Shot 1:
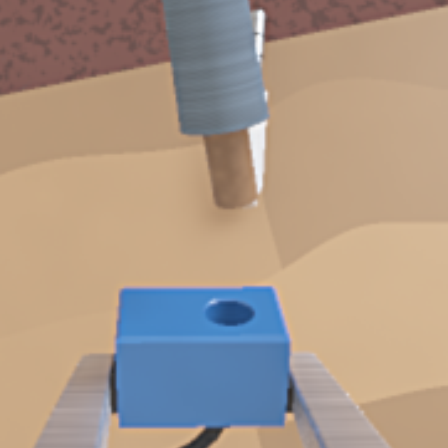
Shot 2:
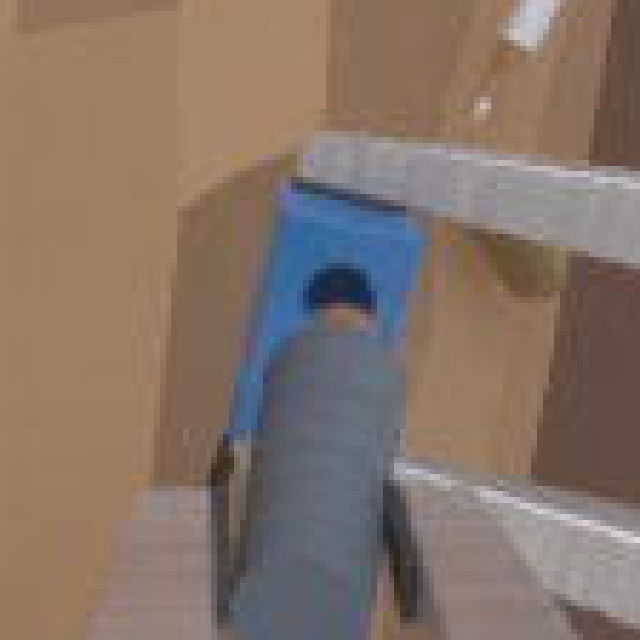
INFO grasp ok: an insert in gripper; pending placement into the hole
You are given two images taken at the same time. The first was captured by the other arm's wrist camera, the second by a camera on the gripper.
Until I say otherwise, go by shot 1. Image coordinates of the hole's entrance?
(228, 311)
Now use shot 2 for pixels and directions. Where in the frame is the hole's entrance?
(338, 300)
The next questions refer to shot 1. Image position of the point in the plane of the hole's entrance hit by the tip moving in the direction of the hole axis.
(232, 307)
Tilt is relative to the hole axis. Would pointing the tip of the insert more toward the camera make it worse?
Yes
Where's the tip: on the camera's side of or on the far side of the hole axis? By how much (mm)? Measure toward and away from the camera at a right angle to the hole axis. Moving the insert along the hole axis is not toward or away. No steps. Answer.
far side, 2 mm
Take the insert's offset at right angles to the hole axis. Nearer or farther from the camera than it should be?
farther
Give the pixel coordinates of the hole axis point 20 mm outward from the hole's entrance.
(231, 215)
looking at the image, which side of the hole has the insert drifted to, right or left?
right
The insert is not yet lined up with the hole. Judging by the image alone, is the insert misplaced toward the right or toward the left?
Toward the right
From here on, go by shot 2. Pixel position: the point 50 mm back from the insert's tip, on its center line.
(306, 566)
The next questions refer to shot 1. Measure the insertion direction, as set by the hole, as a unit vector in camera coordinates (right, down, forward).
[0.02, 0.91, 0.41]
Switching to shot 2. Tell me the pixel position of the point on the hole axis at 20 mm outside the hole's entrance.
(351, 342)
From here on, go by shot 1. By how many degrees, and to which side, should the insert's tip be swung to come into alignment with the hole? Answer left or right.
10.5 degrees, left
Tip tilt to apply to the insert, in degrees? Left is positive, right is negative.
+10.5°
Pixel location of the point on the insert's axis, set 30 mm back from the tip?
(209, 31)
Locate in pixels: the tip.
(236, 201)
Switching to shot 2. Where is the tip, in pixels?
(341, 335)
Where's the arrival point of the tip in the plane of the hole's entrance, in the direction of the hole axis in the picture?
(328, 290)
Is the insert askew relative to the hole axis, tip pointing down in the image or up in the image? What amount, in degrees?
up, 8.3°
